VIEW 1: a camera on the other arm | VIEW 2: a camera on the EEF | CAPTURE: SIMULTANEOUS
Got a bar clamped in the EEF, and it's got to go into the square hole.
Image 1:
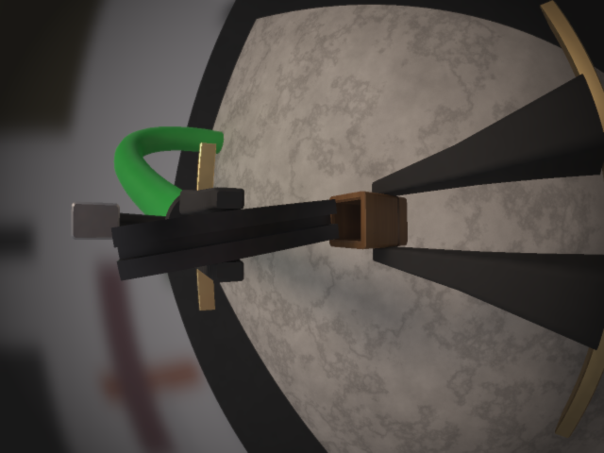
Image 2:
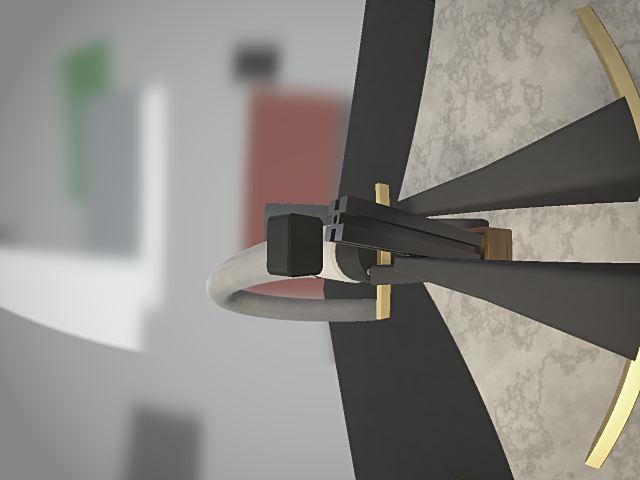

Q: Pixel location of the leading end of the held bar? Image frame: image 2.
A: (469, 250)
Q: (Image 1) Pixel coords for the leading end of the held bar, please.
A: (325, 218)
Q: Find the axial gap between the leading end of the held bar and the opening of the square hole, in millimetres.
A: 7.4
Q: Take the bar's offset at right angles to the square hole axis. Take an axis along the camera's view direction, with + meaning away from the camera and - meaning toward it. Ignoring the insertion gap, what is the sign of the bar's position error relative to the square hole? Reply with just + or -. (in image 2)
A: -
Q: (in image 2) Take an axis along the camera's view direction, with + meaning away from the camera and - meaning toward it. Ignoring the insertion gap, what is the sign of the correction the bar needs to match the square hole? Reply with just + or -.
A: +
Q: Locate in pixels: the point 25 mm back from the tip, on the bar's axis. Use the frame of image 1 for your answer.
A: (268, 227)
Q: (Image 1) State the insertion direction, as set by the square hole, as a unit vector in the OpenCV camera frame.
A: [0.85, 0.01, 0.52]
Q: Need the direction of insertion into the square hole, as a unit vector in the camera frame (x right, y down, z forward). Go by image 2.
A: [0.94, 0.02, 0.34]
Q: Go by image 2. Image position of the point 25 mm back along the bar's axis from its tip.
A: (438, 242)
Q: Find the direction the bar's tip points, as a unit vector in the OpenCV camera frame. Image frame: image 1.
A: [0.85, -0.14, 0.51]
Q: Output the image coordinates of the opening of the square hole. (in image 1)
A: (345, 220)
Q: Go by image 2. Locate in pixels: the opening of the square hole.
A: (471, 248)
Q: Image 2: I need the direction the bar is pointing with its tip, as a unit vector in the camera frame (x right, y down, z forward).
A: [0.93, 0.16, 0.34]
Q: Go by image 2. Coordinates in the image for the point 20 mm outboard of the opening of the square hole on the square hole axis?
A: (448, 249)
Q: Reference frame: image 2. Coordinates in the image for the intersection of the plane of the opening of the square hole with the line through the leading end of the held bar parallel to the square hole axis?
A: (477, 250)
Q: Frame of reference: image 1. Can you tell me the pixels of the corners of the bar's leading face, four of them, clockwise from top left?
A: (313, 201), (335, 198), (339, 238), (317, 235)
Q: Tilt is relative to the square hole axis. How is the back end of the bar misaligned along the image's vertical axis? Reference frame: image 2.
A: Tilted up
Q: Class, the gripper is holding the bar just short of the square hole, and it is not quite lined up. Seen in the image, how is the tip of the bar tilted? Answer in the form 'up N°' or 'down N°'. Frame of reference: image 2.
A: down 8.5°
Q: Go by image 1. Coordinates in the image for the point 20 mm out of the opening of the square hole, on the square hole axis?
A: (304, 219)
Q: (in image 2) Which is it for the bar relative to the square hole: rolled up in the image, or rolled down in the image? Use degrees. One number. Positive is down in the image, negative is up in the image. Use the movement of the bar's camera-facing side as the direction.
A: 2.1
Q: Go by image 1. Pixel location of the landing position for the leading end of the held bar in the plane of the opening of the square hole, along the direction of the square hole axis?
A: (339, 219)
